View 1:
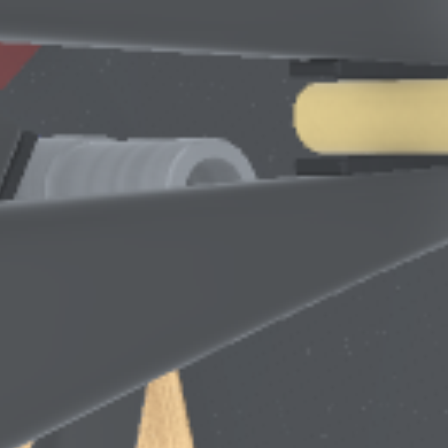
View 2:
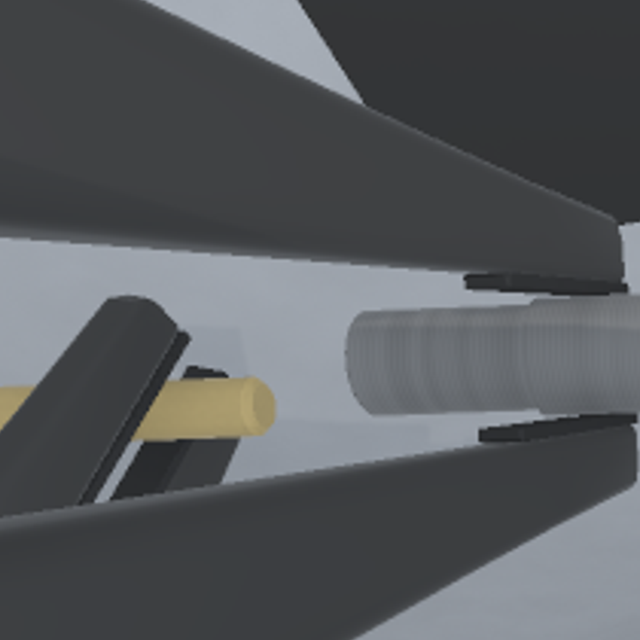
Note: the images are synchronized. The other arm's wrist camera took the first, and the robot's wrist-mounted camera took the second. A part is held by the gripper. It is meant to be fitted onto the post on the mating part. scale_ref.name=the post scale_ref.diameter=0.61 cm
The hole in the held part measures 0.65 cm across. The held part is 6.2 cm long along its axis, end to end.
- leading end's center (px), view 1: (215,192)
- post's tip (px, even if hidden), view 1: (315,117)
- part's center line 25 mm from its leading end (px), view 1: (47,193)
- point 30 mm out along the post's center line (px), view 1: (98,120)
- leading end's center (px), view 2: (369,363)
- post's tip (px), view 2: (264,406)
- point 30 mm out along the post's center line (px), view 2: (560,394)
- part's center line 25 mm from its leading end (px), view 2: (626,354)
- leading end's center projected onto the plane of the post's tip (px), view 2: (229,369)
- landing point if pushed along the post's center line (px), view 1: (319,195)
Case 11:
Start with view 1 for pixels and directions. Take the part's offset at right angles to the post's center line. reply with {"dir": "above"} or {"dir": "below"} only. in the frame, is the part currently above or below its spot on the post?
{"dir": "below"}
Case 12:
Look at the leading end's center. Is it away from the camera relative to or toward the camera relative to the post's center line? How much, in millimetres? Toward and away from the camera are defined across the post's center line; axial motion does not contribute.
away, 0.2 mm
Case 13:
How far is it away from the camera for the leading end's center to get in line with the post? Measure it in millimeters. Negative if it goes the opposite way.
-0.2
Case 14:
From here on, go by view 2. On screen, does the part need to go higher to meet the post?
No
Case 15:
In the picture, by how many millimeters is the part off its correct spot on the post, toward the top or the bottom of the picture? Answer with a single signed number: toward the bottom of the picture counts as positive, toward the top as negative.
-3.8 mm
